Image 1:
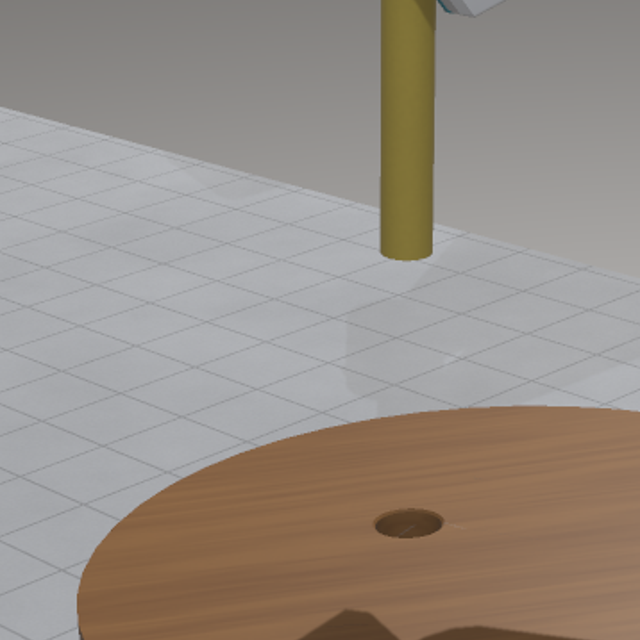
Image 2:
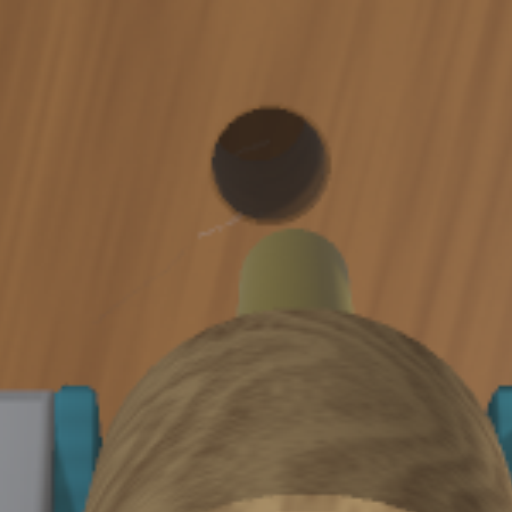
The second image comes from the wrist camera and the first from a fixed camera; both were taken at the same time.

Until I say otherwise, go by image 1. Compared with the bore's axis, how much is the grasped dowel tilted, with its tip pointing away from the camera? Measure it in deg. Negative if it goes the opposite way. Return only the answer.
1

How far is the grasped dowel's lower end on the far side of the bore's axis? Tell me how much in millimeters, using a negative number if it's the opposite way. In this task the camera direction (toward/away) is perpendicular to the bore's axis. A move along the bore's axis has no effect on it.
1

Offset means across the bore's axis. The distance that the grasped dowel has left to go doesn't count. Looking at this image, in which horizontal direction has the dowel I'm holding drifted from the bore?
To the right.

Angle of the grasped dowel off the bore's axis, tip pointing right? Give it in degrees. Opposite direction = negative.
-3
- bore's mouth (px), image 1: [408, 523]
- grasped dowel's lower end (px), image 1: [406, 251]
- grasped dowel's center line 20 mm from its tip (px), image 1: [407, 105]
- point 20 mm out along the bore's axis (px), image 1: [403, 390]
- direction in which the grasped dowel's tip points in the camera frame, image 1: [0.00, 0.89, 0.45]
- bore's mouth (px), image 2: [269, 165]
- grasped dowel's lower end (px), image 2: [294, 281]
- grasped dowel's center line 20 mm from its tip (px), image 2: [296, 366]
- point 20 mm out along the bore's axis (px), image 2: [279, 207]
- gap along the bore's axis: 40 mm
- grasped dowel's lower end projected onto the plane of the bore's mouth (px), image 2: [271, 181]
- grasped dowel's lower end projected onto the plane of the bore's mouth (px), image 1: [416, 520]
